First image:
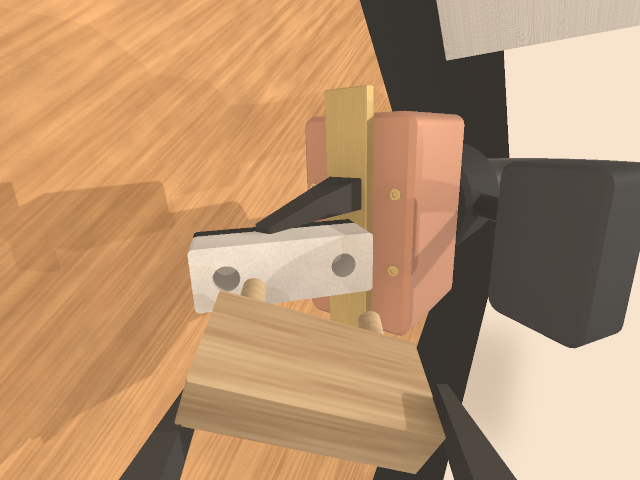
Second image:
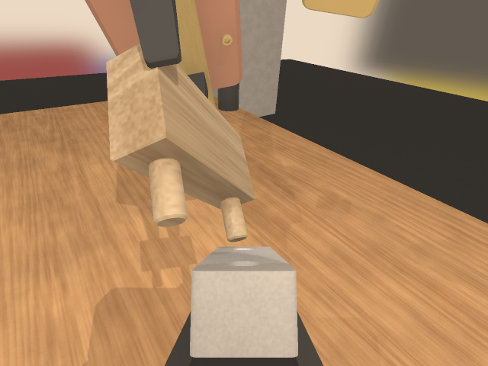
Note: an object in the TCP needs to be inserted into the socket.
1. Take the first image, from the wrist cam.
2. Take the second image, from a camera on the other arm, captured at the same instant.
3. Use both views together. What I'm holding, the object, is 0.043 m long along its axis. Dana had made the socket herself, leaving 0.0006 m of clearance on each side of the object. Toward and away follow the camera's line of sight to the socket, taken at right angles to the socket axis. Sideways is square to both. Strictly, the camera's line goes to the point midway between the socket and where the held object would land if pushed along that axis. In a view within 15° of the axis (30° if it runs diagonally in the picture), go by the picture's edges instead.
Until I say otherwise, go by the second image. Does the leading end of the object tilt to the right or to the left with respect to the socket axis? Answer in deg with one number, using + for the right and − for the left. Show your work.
Leading end at [211, 232]
30 mm back along its center line: [195, 141]
If it were straight, that would be at [213, 128]
The difference has a component of 20.1 px to the left
At about 3.3 px/mm, that's 20.1 / 3.3 = 6.1 mm
Its tail end leans asin(6.1 / 30) = 12° that way, so its leading end points to the right
Answer: +12
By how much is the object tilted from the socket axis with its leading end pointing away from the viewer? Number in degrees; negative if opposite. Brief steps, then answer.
If it were straight, the object would be seen about 88° from end-on
It's seen about 103° from end-on
Its tail end leans 103 - 88 = 15° away from the viewer, so its leading end points toward the viewer
Answer: -15
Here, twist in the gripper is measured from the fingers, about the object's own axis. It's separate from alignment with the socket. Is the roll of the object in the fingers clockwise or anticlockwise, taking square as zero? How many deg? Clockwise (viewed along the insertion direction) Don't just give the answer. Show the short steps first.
Across its leading end, its midline runs from [201, 236] to [223, 229]
Square in the fingers, that would run from [199, 235] to [224, 230]
So it's rolled about 20° clockwise
Answer: Clockwise, 20°
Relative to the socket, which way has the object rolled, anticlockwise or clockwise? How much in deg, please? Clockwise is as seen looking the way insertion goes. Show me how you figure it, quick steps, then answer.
Across its leading end, its midline runs from [201, 236] to [223, 229]
Matched to the socket, that would run from [199, 235] to [224, 230]
So it's rolled about 20° clockwise
Answer: Clockwise, 20°
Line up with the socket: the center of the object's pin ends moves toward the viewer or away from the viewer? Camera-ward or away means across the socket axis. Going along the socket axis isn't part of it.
Away
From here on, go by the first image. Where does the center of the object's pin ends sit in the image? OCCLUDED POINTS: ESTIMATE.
[313, 303]
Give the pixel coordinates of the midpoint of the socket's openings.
[287, 271]
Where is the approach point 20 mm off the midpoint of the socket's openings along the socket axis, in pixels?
[299, 297]
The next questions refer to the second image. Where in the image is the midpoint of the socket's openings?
[244, 254]
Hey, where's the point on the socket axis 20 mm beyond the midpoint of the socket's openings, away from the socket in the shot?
[244, 188]
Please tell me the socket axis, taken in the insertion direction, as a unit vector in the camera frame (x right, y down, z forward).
[0.00, 0.99, -0.15]
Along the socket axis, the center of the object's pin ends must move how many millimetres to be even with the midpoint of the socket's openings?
6.6 mm
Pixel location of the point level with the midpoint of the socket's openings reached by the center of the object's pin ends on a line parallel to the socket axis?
[211, 257]
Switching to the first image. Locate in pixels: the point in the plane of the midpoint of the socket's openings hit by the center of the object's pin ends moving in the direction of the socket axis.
[308, 294]
